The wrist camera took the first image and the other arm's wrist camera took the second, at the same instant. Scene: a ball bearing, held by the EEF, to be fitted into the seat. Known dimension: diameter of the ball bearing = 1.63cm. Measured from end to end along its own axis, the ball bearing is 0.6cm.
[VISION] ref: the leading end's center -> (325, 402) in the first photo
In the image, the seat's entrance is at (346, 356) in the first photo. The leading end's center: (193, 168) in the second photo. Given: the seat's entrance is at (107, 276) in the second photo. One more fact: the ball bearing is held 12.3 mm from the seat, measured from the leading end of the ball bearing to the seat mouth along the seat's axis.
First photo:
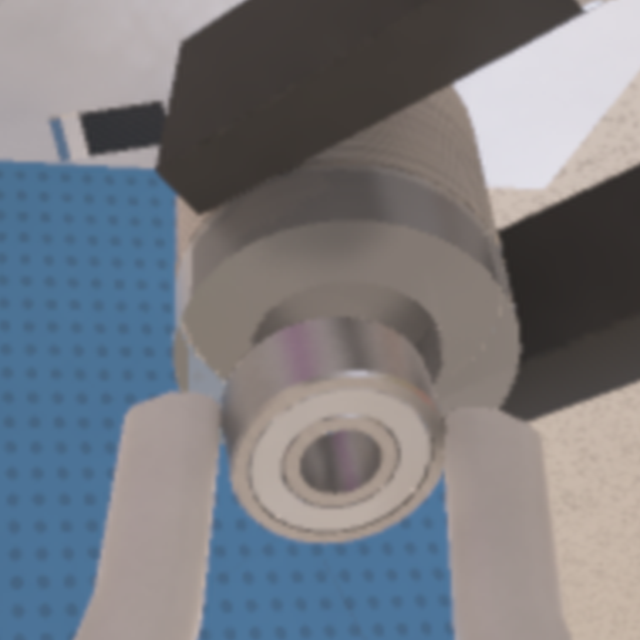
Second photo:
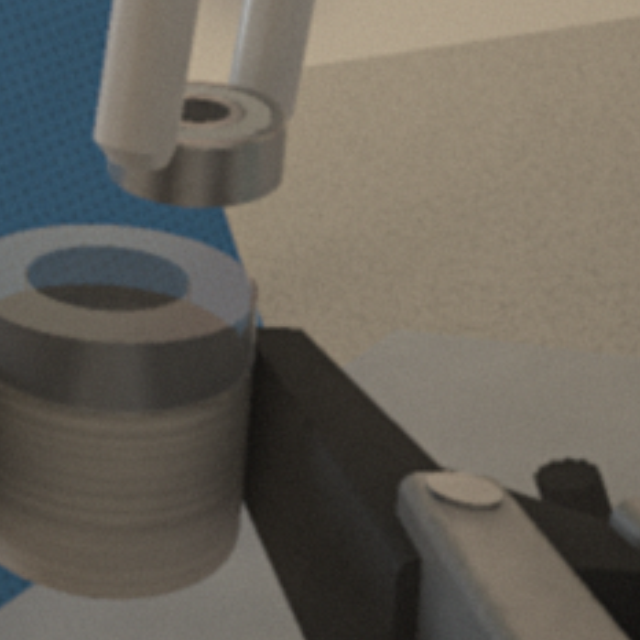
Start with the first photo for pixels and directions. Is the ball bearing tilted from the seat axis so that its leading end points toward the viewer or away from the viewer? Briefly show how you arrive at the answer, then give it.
Leading end at (325, 402)
10 mm back along its center line: (351, 503)
If it were straight, that would be at (333, 510)
The difference has a component of 4.1 px toward the viewer
At about 10.04 px/mm, that's 4.1 / 10.04 = 0.4 mm
Its back end leans asin(0.4 / 10) = 2° that way, so its leading end points away from the viewer
Answer: away
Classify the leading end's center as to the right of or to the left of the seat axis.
left
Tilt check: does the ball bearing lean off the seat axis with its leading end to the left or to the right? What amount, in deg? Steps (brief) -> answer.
Leading end at (325, 402)
10 mm back along its center line: (351, 503)
If it were straight, that would be at (333, 510)
The difference has a component of 18.4 px to the right
At about 14.04 px/mm, that's 18.4 / 14.04 = 1.3 mm
Its back end leans asin(1.3 / 10) = 7° that way, so its leading end points to the left
Answer: left, 7°
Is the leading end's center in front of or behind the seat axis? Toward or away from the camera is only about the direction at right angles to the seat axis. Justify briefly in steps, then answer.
The first photo: leading end at (325, 402), seat at (346, 356)
The second photo: leading end at (193, 168), seat at (107, 276)
Let g be the gap along the axis, d the offset away from the first photo's camera, and s the offset to the right in the first photo
s ≈ -2.0 mm
In the first photo it looks 3.2 mm out along the axis: 0.7 g + 0.71 d + 0.01 s = 3.2
In the second photo it looks 7.7 mm across the axis (right is positive): -0.89 d - 0.46 s = 7.7
Solving: g = 12.3 mm, d = -7.6 mm
Answer: in front
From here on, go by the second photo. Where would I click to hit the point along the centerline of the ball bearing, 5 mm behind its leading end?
(195, 120)
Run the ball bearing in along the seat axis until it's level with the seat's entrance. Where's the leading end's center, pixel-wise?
(186, 288)
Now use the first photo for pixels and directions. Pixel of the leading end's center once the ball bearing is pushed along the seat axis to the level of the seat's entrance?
(316, 288)
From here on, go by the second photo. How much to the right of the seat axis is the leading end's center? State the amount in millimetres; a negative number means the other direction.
7.8
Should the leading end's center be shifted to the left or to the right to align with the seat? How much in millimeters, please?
left, 7.8 mm
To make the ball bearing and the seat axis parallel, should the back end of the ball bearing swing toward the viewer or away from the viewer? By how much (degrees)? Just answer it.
away, 8°
